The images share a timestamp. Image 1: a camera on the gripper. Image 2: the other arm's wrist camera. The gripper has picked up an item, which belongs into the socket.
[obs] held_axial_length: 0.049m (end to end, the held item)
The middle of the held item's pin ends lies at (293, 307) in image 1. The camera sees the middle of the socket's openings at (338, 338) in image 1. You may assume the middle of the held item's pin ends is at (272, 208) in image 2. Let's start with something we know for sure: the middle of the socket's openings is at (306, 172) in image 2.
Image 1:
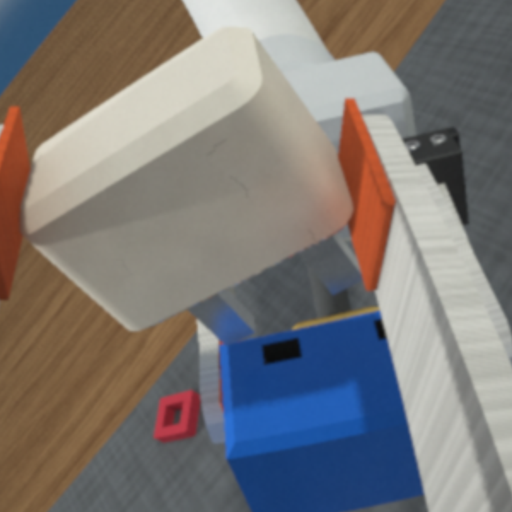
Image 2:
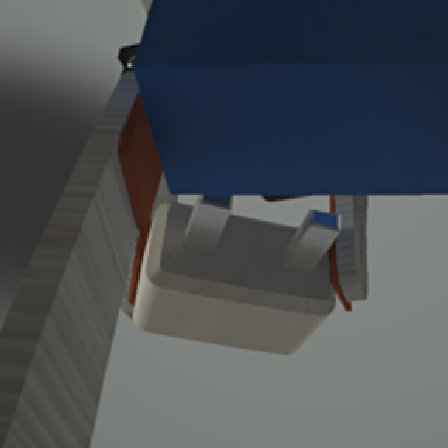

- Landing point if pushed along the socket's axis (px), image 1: (303, 347)
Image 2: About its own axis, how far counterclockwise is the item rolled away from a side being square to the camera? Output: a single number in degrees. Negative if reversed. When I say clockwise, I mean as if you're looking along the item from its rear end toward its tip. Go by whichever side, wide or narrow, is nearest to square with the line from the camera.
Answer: -20.5
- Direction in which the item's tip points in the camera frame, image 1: [0.58, 0.66, 0.48]
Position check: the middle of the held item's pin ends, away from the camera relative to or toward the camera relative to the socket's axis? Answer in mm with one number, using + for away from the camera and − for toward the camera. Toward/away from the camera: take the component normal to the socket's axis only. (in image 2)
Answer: 0.8
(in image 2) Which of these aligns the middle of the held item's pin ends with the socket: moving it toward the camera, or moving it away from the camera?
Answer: Toward
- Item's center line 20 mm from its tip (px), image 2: (246, 256)
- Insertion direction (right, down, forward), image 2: [0.00, -0.67, -0.74]
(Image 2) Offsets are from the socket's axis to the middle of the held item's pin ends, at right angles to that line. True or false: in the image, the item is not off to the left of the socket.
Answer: False
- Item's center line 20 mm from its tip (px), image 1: (232, 240)
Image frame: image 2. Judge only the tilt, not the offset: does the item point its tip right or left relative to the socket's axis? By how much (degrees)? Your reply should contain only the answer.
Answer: 19.9° right
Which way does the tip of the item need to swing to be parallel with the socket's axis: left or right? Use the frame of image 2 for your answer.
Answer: Left
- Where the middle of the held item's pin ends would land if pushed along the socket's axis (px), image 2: (268, 171)
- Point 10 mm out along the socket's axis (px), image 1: (331, 304)
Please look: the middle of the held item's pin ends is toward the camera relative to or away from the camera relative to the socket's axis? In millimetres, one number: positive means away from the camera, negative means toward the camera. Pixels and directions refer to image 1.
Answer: -0.1
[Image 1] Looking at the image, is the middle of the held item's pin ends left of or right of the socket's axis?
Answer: Left
